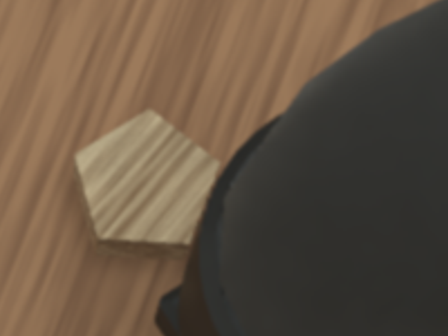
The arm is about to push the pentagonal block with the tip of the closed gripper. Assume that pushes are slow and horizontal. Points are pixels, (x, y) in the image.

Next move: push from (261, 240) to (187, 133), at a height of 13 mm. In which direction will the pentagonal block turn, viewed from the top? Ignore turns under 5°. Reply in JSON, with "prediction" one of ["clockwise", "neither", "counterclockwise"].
{"prediction": "counterclockwise"}
